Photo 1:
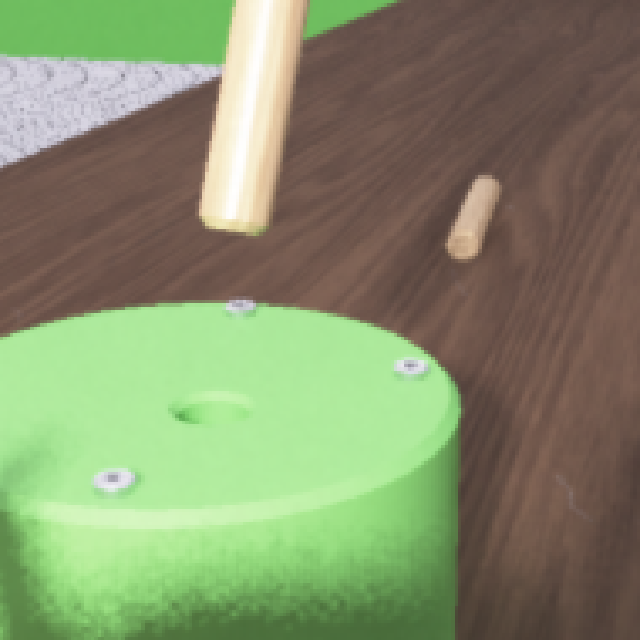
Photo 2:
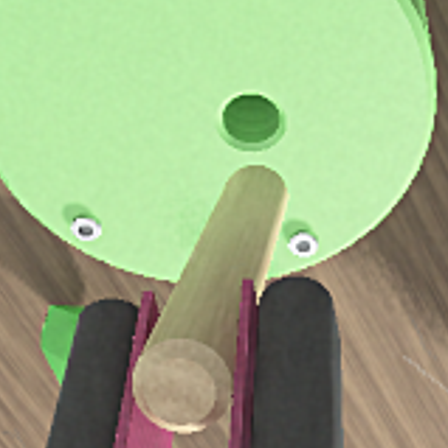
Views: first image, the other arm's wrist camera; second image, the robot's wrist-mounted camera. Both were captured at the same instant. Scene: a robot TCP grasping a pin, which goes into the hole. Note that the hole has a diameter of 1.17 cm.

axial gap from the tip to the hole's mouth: 29.6 mm
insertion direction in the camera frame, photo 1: [0.00, 0.95, 0.30]
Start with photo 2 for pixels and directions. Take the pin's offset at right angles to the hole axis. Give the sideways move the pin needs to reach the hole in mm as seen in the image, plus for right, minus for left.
-2.2 mm
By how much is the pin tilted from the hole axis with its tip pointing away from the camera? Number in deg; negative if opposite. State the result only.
19
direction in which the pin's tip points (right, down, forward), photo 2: [0.05, -0.22, 0.97]
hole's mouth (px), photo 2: (250, 122)
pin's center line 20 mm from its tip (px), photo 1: (254, 105)
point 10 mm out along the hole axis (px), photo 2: (248, 149)
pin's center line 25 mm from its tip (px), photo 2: (240, 235)
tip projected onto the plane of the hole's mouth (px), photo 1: (237, 405)
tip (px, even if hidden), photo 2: (256, 193)
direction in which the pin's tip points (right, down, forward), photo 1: [-0.17, 0.99, 0.00]
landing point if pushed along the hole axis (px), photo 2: (263, 108)
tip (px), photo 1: (233, 231)
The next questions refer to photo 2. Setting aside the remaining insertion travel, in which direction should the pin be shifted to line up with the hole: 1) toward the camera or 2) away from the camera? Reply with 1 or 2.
2
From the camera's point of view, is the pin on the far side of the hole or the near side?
The near side
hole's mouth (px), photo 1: (212, 407)
